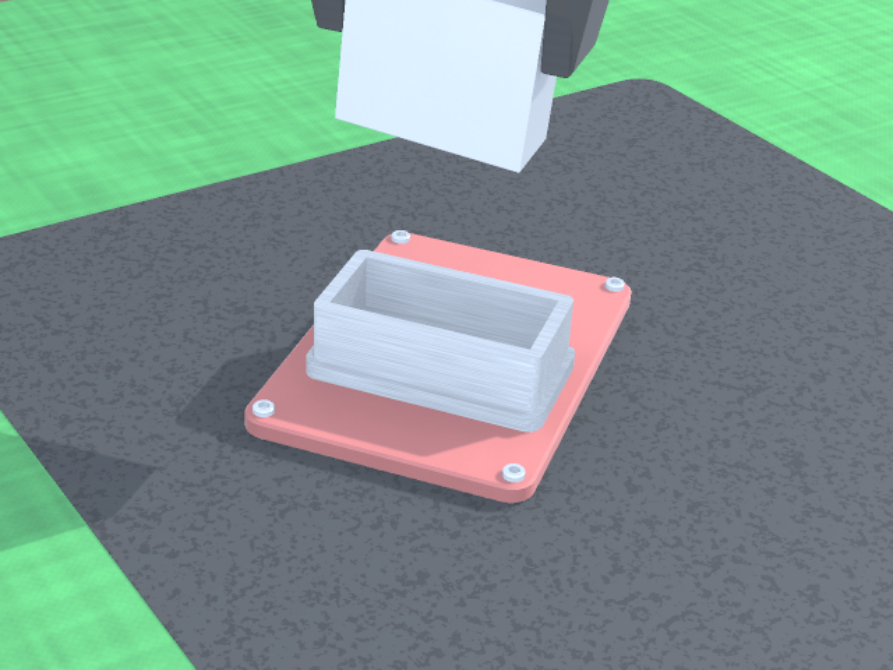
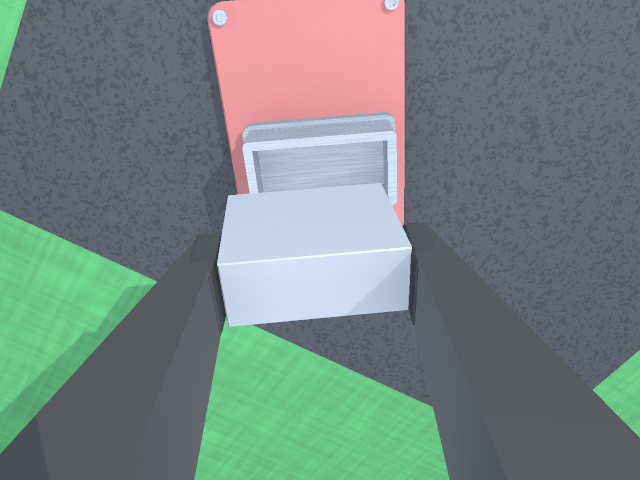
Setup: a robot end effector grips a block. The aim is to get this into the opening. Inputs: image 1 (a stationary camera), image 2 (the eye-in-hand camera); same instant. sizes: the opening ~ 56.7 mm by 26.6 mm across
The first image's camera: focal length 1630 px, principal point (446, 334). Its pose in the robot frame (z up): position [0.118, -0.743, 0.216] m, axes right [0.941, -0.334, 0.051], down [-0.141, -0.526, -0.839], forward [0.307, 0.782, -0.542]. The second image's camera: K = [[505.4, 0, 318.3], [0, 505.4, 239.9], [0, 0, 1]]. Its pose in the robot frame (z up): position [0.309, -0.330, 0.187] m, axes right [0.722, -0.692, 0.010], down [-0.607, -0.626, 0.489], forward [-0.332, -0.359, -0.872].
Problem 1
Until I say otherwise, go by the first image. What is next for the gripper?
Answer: Tilt the block's back end 4° to the left and 2° away from the viewer, pivoting on its leading end. Move the block 3.7 mm to the right and 6.4 mm toward the viewer. Then guide it straight in.

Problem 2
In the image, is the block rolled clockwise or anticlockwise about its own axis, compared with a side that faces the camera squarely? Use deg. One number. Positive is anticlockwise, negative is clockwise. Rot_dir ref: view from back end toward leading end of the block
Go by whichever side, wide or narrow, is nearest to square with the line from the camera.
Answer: -18

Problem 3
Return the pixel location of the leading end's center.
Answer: (440, 129)

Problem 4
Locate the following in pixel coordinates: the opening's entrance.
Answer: (445, 301)

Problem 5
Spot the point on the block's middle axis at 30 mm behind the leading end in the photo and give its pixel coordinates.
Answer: (454, 22)

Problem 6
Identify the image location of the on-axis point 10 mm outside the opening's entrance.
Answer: (446, 269)

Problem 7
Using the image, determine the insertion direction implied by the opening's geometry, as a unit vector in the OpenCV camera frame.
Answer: [-0.05, 0.84, 0.54]

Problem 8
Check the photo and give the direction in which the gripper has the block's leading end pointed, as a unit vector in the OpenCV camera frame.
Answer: [-0.12, 0.81, 0.57]

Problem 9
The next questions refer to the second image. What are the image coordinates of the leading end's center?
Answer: (307, 216)

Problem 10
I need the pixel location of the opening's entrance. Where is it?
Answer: (321, 175)

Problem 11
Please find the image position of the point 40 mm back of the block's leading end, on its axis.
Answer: (316, 282)

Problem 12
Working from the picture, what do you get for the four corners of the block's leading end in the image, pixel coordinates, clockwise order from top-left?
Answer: (228, 194), (380, 182), (380, 236), (236, 248)

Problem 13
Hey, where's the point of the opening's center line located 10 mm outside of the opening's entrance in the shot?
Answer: (322, 184)

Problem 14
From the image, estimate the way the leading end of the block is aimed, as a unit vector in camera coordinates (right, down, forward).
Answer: [-0.09, -0.50, 0.86]

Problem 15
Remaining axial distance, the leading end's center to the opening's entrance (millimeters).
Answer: 48.2 mm

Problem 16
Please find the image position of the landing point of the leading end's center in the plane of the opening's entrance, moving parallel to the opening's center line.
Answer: (308, 165)

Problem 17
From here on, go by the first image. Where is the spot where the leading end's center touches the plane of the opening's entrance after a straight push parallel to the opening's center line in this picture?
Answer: (432, 288)

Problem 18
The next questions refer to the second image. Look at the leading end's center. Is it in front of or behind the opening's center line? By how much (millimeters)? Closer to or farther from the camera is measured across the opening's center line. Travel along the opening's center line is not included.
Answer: In front, 4.5 mm

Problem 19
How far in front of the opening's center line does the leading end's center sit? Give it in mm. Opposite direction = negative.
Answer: 4.5

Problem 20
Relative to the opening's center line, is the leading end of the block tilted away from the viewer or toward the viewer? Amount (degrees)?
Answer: Toward, 1°
